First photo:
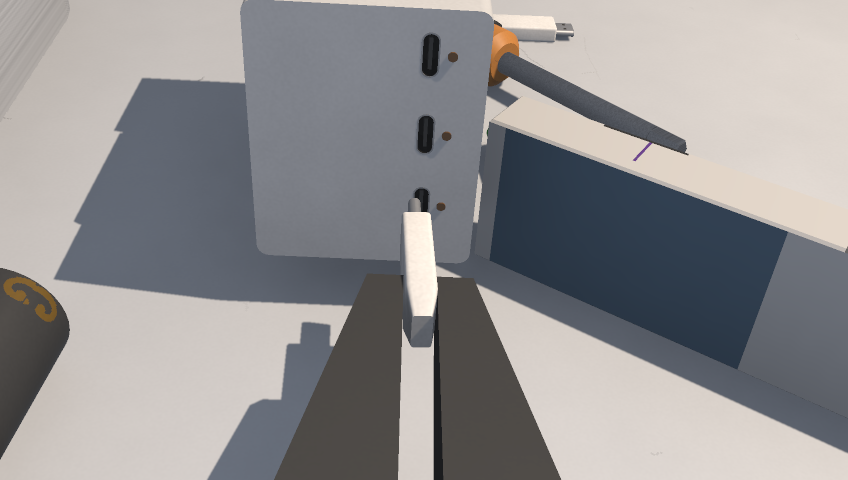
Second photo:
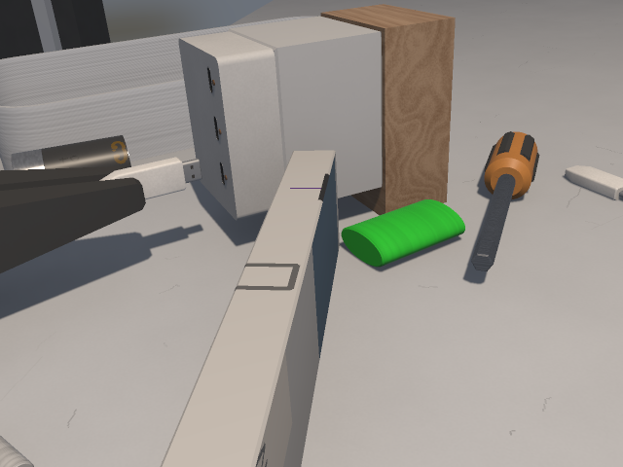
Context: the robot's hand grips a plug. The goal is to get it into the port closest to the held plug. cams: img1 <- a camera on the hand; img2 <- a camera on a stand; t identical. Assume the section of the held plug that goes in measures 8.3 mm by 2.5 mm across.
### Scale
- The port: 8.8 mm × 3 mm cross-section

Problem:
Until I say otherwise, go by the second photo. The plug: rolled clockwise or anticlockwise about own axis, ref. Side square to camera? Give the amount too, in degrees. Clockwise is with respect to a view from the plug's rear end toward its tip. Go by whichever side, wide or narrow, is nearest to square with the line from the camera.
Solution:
Clockwise, 22 degrees

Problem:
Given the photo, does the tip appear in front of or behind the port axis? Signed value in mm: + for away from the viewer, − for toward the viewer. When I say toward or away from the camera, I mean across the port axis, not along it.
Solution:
0

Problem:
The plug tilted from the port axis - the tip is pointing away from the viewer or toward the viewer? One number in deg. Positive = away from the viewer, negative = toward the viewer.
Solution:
3

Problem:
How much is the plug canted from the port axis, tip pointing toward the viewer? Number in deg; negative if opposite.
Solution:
-3
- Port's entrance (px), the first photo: (420, 205)
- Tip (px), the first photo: (413, 213)
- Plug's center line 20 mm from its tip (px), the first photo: (417, 274)
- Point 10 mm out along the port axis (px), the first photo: (420, 232)
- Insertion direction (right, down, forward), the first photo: [0.00, -0.61, 0.80]
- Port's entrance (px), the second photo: (222, 173)
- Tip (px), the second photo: (199, 168)
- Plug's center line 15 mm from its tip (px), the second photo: (160, 178)
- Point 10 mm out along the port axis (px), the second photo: (196, 179)
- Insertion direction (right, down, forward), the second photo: [0.89, -0.25, 0.37]
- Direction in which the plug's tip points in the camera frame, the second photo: [0.87, -0.27, 0.41]
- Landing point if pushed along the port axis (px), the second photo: (219, 164)
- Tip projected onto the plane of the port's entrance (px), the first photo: (413, 192)
